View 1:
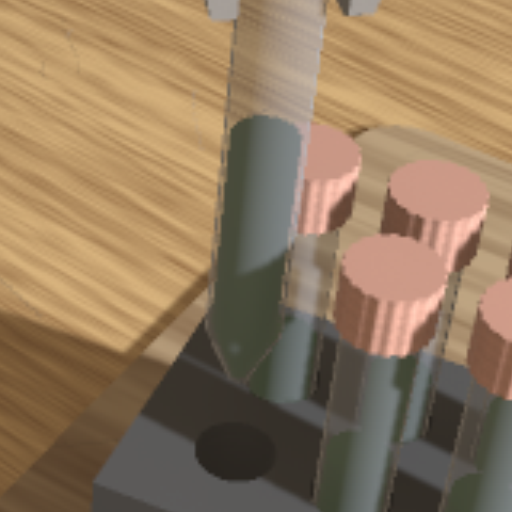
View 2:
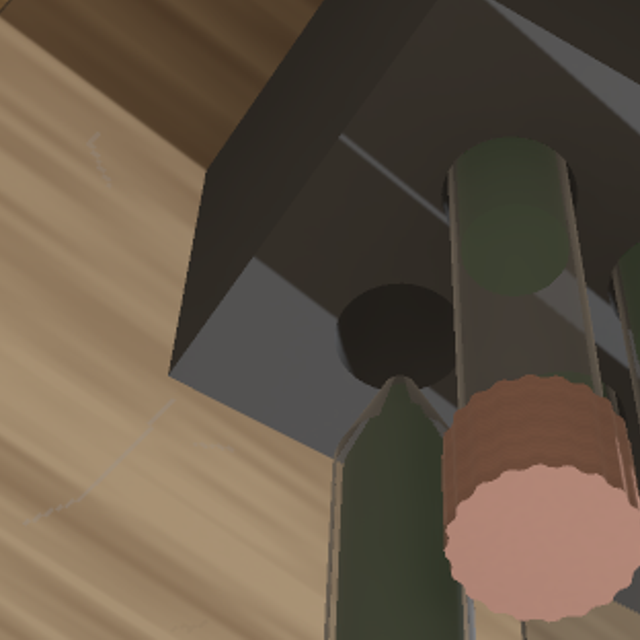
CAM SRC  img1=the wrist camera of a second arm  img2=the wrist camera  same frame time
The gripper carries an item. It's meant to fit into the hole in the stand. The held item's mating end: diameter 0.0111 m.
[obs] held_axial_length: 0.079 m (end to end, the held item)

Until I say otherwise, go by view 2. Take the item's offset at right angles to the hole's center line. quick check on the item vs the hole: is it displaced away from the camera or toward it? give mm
toward the camera, 3.7 mm
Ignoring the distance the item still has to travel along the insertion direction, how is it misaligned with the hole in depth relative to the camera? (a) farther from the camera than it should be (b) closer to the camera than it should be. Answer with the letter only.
b
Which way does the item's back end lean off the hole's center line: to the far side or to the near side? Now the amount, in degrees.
0°
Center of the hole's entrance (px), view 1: [235, 451]
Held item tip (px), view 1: [238, 376]
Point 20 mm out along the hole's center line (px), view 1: [247, 355]
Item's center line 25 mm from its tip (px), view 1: [253, 246]
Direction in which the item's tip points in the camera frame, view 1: [-0.03, 0.73, 0.68]
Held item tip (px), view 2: [400, 388]
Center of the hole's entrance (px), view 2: [400, 338]
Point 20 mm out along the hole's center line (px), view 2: [400, 485]
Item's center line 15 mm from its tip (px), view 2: [400, 509]
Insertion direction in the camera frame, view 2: [0.00, -0.39, 0.92]
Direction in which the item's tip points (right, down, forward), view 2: [0.00, -0.39, 0.92]
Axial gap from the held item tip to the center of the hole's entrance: 12.1 mm
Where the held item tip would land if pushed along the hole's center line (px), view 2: [400, 305]
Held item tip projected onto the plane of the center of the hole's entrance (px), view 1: [231, 433]
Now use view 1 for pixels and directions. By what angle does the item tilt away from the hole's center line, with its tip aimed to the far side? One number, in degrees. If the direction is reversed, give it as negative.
0
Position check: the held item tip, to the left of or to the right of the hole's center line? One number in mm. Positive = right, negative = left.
-0.9
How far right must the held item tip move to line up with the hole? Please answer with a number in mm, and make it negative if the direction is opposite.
+0.9
